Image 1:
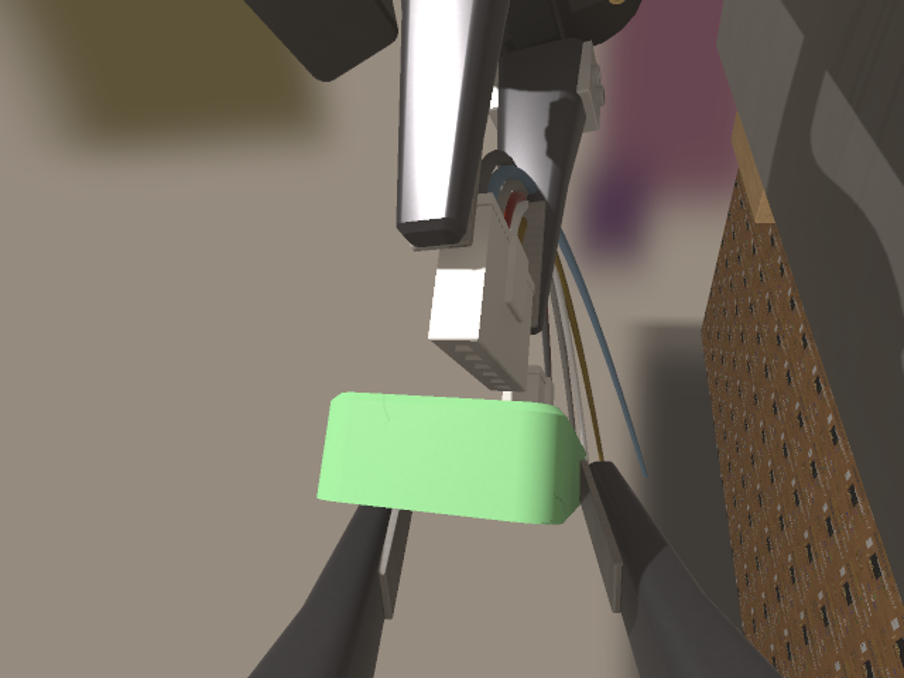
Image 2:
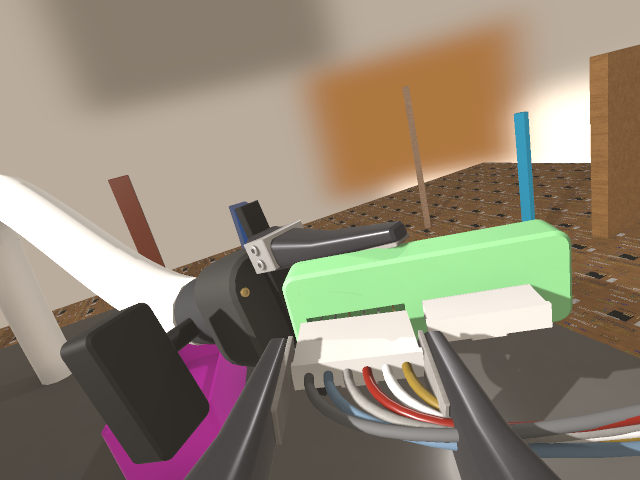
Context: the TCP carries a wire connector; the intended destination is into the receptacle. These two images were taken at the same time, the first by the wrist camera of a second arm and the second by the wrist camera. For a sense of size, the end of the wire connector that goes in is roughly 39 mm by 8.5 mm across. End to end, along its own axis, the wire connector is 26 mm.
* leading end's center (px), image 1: (484, 370)
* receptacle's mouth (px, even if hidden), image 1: (496, 417)
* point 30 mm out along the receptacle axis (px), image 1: (508, 268)
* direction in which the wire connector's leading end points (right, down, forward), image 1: [-0.10, 0.96, -0.27]
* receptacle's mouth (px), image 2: (356, 320)
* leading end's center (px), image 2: (354, 326)
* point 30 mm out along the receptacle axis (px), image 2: (355, 369)
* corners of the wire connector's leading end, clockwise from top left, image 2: (300, 322), (406, 309), (408, 330), (304, 342)
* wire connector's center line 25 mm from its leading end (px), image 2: (357, 369)
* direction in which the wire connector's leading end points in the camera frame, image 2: [0.03, -0.32, 0.95]
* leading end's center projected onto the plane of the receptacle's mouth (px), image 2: (355, 314)
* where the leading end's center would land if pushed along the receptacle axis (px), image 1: (481, 416)
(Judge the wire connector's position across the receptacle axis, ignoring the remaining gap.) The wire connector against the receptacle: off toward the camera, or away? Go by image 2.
toward the camera
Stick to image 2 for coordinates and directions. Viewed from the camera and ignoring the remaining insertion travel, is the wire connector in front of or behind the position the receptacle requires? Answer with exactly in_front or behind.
in_front
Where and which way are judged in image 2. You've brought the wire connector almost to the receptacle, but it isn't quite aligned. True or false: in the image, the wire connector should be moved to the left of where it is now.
False
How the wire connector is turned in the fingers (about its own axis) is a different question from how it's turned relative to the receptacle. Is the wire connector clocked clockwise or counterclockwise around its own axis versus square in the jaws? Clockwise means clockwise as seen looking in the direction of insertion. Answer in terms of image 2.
counterclockwise
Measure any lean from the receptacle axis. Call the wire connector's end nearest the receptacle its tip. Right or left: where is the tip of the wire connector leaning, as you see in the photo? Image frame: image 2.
left
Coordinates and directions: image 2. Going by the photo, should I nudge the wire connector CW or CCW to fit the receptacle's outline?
Nudge it 4° CCW.
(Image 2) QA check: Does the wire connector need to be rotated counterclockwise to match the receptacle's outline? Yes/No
Yes
